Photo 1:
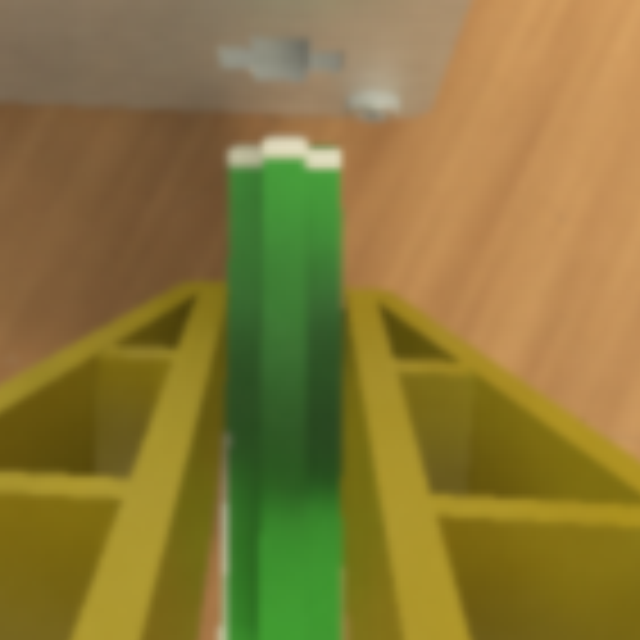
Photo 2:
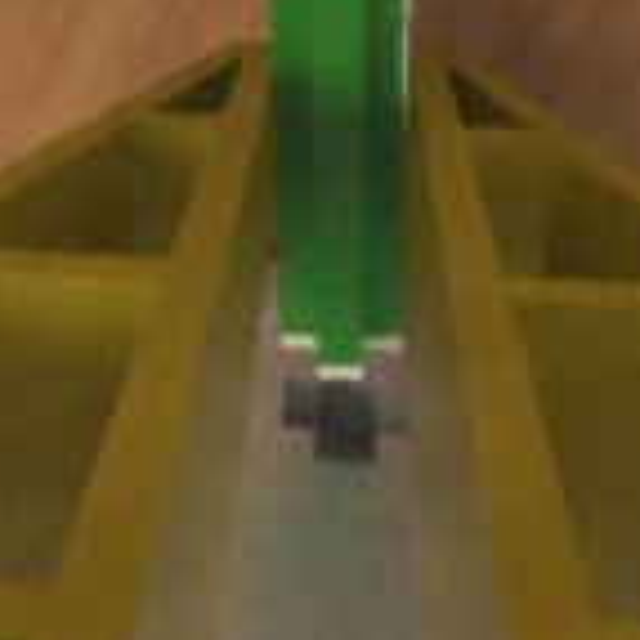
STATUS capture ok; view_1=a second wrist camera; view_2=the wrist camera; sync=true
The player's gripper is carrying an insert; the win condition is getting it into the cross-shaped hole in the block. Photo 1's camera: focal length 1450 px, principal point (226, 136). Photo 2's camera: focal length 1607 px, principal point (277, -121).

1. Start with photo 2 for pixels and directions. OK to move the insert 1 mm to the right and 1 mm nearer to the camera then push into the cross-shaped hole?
No. Swing the insert's rear end 2° to the right, pivoting on its tip. Then make that move, and slide it straight in.
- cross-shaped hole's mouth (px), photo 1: (280, 60)
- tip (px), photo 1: (285, 149)
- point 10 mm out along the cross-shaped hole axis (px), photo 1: (275, 174)
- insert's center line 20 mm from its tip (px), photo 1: (283, 392)
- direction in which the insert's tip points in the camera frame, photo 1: [0.02, -0.96, 0.29]
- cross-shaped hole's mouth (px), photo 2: (347, 406)
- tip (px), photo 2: (341, 336)
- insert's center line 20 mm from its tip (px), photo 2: (340, 148)
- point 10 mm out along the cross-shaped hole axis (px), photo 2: (351, 323)
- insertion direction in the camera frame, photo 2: [-0.01, 0.83, 0.56]
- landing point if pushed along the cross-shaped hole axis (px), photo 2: (338, 398)
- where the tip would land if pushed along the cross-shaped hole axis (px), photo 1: (289, 63)
